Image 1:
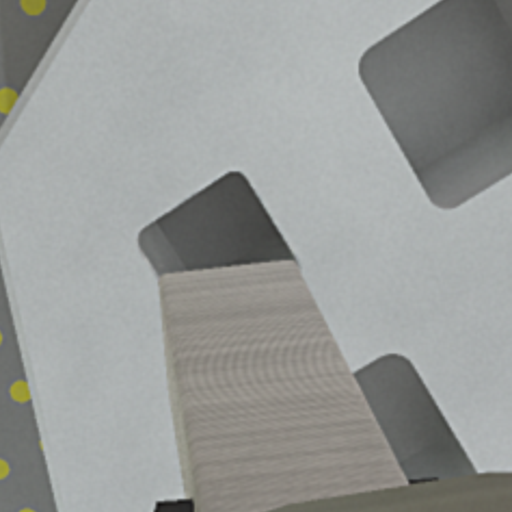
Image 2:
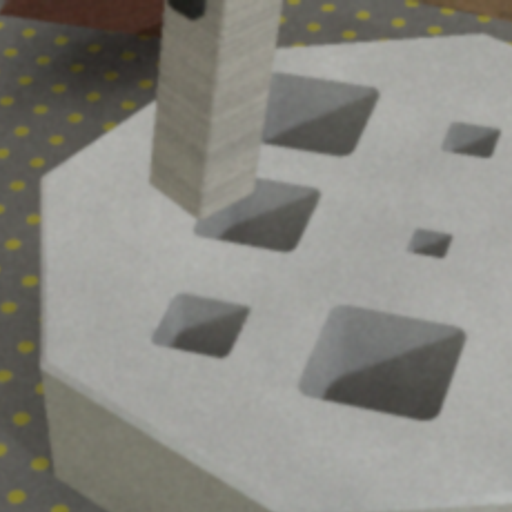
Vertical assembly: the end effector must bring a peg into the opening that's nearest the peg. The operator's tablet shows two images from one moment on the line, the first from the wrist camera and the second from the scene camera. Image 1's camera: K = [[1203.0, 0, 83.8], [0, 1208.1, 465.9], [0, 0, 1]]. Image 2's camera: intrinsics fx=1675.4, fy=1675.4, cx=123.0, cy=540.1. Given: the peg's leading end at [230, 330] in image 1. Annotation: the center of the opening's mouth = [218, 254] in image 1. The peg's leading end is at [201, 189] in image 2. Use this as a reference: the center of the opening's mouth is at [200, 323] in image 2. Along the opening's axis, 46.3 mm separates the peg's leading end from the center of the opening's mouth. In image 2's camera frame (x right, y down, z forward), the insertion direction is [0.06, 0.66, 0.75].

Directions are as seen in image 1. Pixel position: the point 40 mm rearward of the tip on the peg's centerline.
[268, 454]
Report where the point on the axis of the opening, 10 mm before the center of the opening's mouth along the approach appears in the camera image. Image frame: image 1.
[219, 266]
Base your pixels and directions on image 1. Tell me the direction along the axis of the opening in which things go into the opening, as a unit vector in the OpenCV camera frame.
[0.08, -0.38, 0.92]
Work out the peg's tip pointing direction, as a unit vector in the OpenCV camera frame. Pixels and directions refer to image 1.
[0.00, -0.46, 0.89]
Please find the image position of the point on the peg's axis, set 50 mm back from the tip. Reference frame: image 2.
[221, 18]
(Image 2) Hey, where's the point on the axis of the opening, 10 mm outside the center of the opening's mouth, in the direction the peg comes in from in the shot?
[199, 296]
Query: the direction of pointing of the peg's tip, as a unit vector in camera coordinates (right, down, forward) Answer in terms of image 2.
[-0.06, 0.64, 0.77]
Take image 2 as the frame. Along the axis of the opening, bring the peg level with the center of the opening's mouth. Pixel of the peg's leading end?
[205, 324]
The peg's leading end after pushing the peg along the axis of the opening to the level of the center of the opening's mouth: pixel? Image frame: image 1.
[222, 260]
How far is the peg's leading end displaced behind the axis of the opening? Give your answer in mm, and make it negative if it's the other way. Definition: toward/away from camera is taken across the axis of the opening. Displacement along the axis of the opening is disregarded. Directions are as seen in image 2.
-0.5
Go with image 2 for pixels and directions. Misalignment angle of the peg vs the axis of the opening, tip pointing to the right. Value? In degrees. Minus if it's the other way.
-7
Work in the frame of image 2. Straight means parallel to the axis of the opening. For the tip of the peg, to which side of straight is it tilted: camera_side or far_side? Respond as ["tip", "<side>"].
["tip", "far_side"]
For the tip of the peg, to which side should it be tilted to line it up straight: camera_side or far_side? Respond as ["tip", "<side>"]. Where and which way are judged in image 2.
["tip", "camera_side"]
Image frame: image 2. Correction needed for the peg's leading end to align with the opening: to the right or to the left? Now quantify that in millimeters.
left, 1.3 mm
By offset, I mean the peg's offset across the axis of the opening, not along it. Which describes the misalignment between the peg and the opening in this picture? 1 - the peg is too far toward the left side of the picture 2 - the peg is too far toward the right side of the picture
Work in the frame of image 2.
2
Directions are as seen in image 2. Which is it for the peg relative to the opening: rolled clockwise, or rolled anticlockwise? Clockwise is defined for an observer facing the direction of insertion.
clockwise
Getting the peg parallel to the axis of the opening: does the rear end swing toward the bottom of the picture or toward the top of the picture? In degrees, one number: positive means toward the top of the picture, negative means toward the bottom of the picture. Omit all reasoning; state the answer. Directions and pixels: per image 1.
5
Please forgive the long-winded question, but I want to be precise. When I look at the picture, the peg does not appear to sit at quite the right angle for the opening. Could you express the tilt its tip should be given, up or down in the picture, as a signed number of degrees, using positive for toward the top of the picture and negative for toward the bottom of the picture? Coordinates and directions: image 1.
-5°
